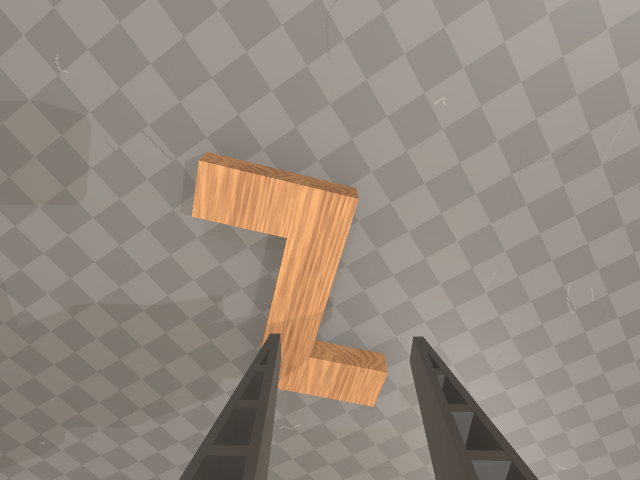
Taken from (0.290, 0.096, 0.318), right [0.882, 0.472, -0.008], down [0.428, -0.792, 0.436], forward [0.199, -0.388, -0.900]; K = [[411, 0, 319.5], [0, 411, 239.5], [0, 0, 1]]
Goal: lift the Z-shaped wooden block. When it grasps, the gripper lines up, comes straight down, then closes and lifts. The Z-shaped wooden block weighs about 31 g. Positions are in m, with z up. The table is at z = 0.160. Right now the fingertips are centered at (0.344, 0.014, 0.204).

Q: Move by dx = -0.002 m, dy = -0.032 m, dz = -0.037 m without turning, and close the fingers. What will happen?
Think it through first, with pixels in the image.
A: Open fingertips: (255, 339) and (355, 341)
Their height above the table: 0.008 m
Way in: clear.
The fingers overlap it by 0.005 m from their tips.
Width at the pads: 0.029 m
Once gripped, the pads press on it about 5° from head-on.
Weight: about 31 g
Center of mass: (300, 293), 0.025 m horizontally from the middle of where it's gripped
The pads can hold that.
Answer: It's held firmly, and lifts cleanly.

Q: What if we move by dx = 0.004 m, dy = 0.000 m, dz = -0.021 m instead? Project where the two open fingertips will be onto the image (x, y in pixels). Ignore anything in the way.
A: (295, 315) and (409, 317)

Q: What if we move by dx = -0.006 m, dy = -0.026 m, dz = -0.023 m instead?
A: (246, 347) and (355, 349)

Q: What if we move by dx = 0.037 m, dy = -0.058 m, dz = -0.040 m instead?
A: (304, 398) and (394, 400)

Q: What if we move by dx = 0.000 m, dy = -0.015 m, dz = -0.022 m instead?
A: (269, 336) and (380, 338)

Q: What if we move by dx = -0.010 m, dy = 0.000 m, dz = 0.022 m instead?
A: (244, 383) and (398, 386)
